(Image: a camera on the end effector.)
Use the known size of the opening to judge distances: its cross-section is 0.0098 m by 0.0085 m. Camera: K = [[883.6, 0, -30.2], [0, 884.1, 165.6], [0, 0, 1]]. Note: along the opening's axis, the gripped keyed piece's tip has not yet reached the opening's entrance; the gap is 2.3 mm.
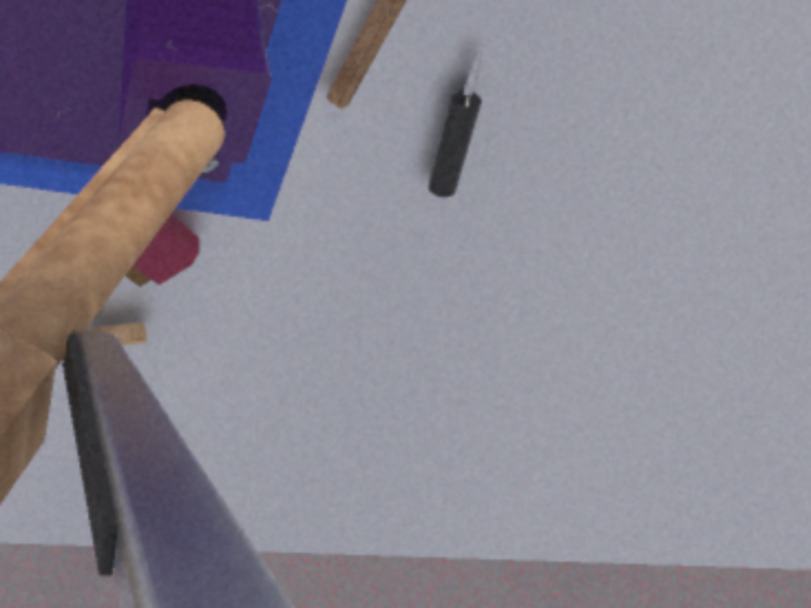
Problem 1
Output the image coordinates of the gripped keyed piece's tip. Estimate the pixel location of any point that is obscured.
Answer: (192, 129)
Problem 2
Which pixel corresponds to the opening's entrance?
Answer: (191, 112)
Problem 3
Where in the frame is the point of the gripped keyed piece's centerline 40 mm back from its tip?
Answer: (29, 331)
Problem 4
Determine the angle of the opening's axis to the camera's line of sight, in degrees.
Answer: 35 degrees
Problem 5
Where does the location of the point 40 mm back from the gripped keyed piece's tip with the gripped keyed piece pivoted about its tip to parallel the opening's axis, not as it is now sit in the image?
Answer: (207, 396)
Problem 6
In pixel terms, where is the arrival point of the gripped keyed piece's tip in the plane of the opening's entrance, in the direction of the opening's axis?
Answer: (192, 118)
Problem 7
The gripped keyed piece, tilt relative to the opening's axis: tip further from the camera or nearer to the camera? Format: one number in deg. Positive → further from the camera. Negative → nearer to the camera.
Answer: 7
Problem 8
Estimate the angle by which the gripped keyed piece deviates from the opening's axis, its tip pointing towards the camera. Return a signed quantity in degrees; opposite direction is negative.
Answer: -7
